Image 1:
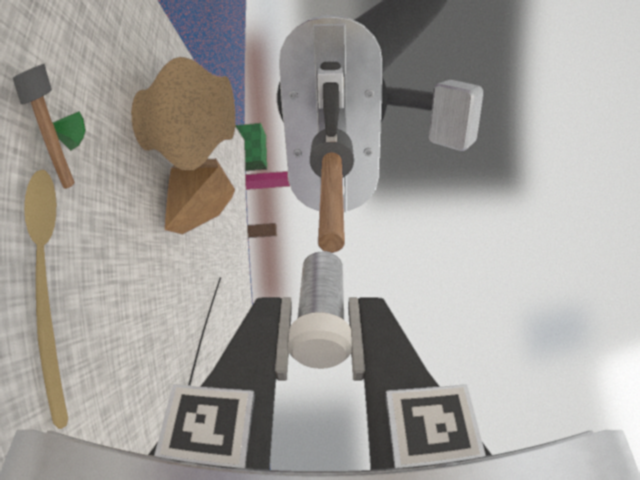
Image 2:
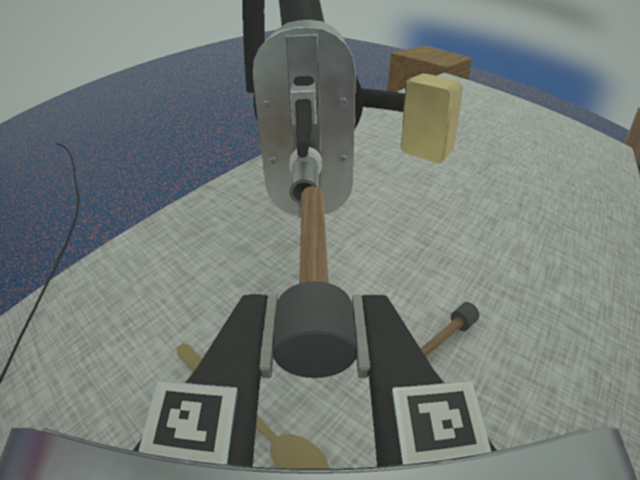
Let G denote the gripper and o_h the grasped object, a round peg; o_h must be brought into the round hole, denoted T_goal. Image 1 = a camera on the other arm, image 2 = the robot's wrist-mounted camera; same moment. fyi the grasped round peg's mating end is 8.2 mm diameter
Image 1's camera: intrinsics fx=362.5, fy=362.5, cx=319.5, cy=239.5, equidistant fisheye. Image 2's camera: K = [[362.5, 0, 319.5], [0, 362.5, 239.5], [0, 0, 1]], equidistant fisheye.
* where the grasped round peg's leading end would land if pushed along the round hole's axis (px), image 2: (312, 186)
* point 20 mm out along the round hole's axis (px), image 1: (324, 226)
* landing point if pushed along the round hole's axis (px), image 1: (331, 257)
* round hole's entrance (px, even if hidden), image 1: (322, 267)

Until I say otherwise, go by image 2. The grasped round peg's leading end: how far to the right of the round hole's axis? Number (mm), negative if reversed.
3

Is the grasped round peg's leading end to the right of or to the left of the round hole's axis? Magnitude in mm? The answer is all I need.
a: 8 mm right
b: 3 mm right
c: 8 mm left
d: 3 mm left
b
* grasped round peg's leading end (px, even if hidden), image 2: (312, 195)
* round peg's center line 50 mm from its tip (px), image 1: (331, 167)
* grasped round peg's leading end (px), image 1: (331, 243)

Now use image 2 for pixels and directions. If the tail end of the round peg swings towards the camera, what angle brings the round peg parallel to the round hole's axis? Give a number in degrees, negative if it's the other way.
0

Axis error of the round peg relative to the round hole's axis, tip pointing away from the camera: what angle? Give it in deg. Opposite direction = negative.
0

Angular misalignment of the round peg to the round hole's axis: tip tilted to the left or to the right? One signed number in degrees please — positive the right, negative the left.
-1
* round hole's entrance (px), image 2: (304, 192)
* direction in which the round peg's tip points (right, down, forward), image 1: [-0.03, 0.61, -0.79]

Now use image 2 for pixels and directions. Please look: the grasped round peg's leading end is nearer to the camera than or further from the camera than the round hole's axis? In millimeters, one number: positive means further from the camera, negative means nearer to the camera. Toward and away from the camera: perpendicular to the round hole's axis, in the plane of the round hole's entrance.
-3
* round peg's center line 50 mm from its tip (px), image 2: (314, 291)
